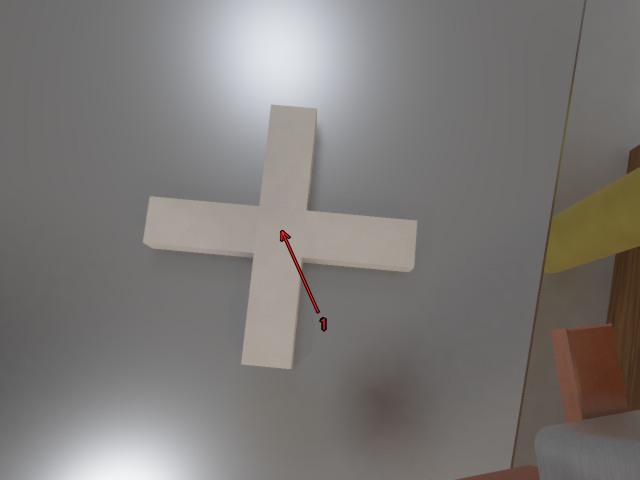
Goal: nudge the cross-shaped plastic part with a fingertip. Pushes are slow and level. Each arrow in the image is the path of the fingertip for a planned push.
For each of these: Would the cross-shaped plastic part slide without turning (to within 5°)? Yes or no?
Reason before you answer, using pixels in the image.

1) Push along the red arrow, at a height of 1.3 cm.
Center of mass: (281, 234)
Path: (318, 311) to (282, 231)
Looking along the push, its line passes 0.1 cm right of the center of mass.
That leaves almost no lever to turn it.
Answer: Yes
